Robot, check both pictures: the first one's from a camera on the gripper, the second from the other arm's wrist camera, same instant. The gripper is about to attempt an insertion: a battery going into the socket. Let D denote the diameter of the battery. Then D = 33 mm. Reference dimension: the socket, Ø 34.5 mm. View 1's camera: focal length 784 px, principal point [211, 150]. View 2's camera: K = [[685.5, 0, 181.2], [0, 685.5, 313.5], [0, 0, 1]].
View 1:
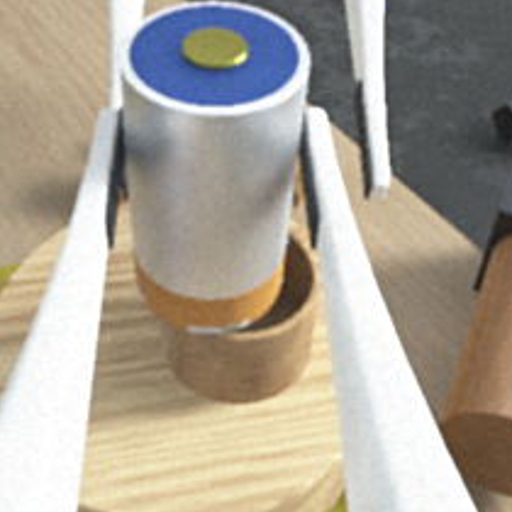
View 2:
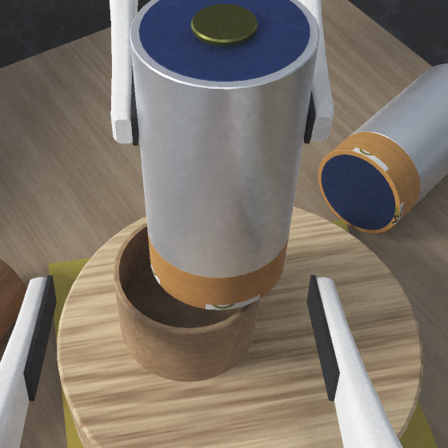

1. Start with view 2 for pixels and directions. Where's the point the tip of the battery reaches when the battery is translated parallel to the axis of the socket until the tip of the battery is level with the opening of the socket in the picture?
[216, 261]
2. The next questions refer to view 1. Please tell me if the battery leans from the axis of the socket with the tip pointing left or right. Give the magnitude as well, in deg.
1 degree left
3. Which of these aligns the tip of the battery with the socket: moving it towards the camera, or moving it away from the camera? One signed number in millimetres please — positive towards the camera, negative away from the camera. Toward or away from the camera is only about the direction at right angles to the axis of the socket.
-2.1
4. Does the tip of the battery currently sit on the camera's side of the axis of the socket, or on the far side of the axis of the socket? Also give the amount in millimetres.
2.1 mm to the camera's side
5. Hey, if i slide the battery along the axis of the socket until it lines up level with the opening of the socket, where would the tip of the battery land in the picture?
[208, 278]
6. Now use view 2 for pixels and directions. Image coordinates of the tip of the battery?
[217, 256]
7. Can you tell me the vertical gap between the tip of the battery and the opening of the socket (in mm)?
2.1
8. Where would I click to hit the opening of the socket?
[188, 268]
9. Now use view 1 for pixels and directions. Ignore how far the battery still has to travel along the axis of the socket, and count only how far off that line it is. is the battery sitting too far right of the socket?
no
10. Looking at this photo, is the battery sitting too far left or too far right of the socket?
It's sitting too far left.
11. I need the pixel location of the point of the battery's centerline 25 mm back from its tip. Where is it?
[210, 195]
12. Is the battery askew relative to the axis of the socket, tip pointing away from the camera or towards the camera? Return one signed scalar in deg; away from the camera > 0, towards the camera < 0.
3
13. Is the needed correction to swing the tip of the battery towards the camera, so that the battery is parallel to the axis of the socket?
Yes
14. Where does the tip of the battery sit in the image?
[208, 272]
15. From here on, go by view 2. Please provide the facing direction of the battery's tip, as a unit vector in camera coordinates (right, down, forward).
[0.02, 0.58, 0.81]
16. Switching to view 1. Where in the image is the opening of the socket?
[238, 271]
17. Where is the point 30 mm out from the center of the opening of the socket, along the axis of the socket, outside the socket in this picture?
[242, 174]
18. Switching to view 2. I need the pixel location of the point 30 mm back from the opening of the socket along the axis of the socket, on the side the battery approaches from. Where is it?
[189, 183]
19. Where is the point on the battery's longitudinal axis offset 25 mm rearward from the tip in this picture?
[219, 181]
